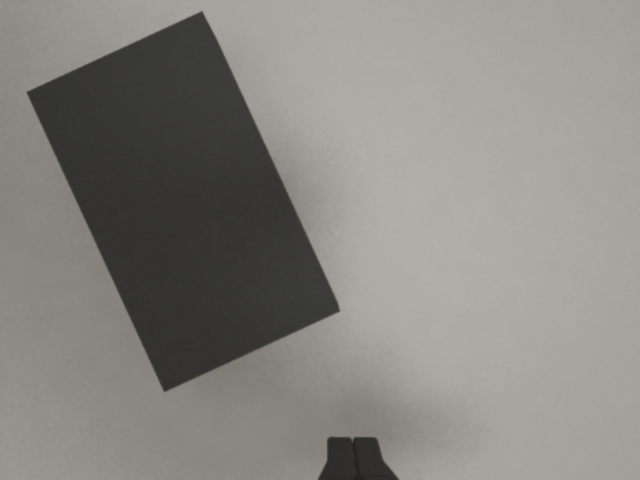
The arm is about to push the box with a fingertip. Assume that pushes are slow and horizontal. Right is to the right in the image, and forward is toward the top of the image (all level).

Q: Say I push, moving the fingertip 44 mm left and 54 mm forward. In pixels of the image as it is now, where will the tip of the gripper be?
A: (205, 280)

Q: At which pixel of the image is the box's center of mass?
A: (192, 204)

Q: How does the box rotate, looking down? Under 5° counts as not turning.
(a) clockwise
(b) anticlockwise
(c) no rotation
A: a
